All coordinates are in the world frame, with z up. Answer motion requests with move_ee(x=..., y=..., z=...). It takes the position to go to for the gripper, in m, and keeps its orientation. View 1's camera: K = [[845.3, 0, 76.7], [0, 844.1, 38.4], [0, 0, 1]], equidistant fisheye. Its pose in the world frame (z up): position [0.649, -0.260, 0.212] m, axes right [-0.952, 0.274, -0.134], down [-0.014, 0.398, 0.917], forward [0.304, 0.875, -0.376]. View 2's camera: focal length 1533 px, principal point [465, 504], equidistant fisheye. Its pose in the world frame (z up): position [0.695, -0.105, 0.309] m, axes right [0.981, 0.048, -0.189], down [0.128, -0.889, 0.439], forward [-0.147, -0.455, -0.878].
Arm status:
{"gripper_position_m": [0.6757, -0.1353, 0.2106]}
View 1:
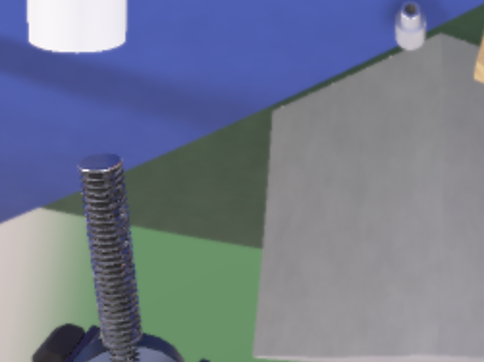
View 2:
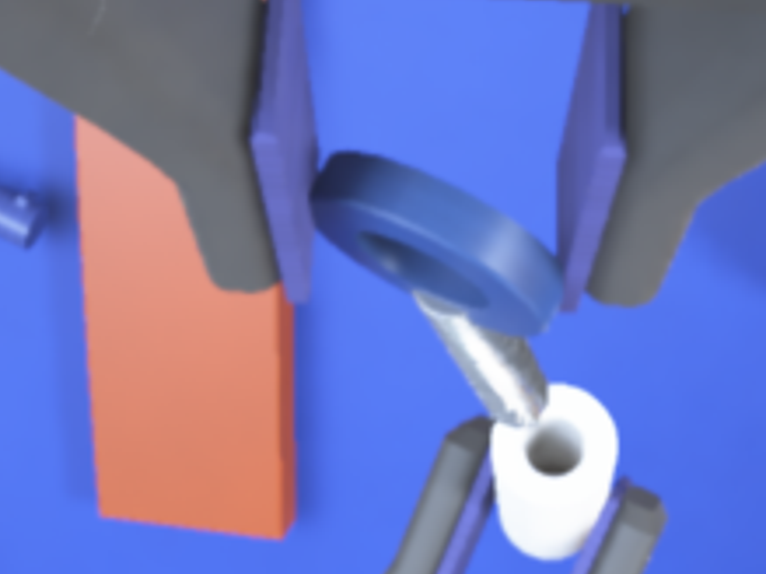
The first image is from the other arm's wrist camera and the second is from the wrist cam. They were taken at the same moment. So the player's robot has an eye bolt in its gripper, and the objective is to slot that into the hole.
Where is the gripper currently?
[0.6757, -0.1353, 0.2106]

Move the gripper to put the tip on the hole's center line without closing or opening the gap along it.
move_ee(x=0.6789, y=-0.1351, z=0.2102)
